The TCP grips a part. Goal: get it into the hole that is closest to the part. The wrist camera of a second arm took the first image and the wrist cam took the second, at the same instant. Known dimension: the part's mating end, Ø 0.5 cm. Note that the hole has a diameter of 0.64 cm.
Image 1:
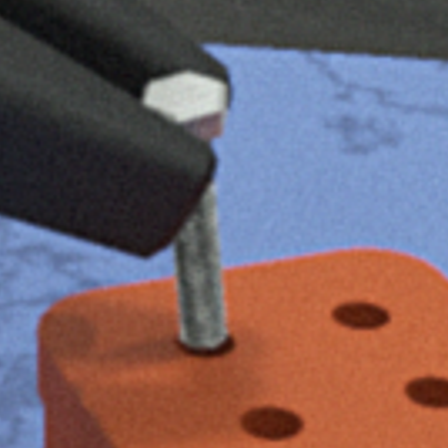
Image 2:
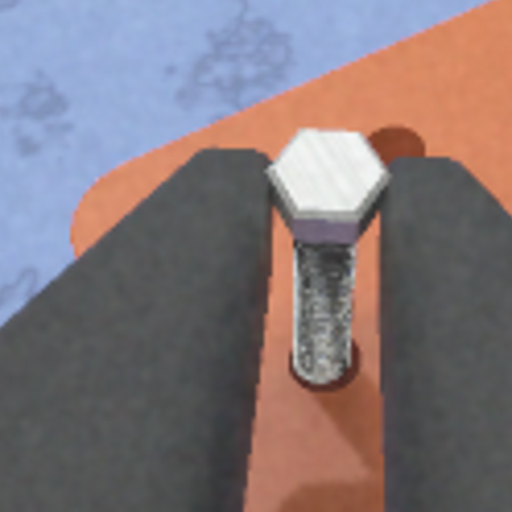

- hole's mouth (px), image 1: (205, 342)
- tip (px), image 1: (204, 335)
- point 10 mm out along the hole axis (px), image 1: (209, 256)
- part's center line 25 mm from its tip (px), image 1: (185, 123)
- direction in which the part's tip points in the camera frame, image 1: [0.11, 0.76, 0.64]
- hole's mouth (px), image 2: (324, 360)
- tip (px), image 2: (320, 358)
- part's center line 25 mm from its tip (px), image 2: (327, 195)
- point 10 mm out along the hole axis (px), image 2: (312, 291)
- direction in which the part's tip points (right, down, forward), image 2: [-0.01, 0.65, 0.76]
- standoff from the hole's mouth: 1 mm
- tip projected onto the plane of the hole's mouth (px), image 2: (321, 362)
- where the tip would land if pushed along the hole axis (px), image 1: (203, 341)
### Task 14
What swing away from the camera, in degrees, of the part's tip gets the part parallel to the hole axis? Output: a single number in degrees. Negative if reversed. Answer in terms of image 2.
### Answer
-7
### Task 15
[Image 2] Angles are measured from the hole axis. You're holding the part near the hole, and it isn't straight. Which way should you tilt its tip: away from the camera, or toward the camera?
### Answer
toward
